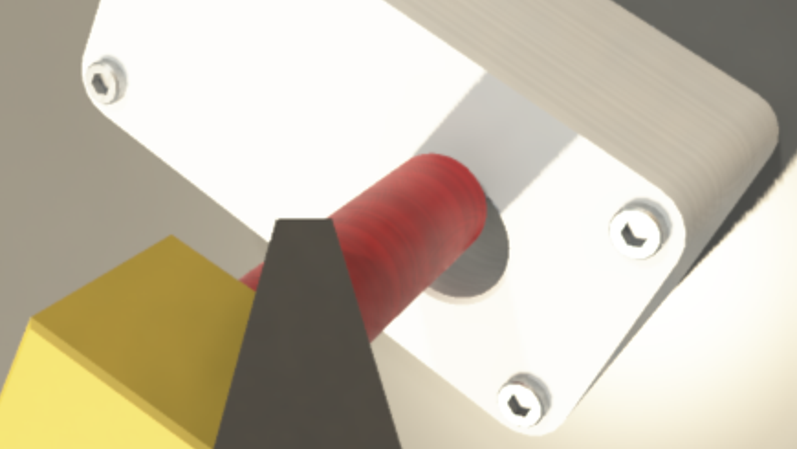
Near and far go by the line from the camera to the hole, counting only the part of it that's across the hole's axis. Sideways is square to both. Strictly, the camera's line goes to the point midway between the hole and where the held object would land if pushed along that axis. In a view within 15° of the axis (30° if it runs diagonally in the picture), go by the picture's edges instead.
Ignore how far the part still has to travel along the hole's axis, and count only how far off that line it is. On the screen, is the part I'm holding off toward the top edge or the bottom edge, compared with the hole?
top
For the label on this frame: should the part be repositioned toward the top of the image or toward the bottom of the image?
Bottom
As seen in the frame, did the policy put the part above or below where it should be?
Above
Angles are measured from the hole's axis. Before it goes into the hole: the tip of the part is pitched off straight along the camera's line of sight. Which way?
Away from the lens
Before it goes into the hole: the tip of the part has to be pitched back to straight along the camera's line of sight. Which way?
Toward the lens
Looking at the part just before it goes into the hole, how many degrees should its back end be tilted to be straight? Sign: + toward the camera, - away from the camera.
-7.9°
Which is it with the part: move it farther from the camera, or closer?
Move it farther from the camera, 3 mm.
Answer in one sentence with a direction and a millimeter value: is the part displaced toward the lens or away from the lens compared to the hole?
It is displaced 3 mm toward the lens.
